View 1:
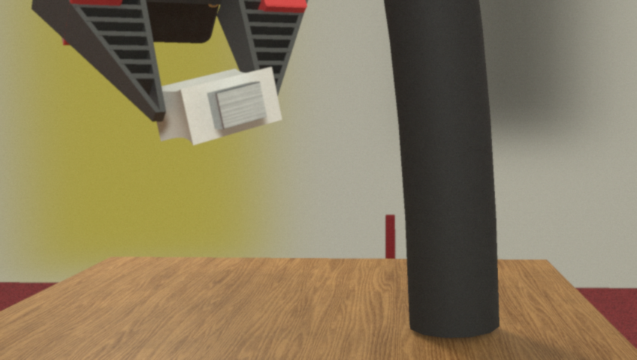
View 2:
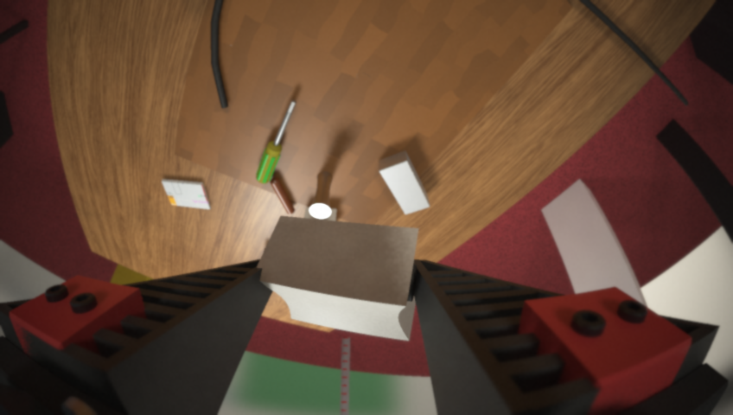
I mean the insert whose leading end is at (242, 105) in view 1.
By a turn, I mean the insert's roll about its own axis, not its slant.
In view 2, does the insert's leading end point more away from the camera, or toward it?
Away
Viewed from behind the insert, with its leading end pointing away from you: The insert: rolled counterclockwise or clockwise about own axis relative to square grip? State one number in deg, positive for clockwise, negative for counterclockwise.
12
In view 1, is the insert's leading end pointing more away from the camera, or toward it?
Toward
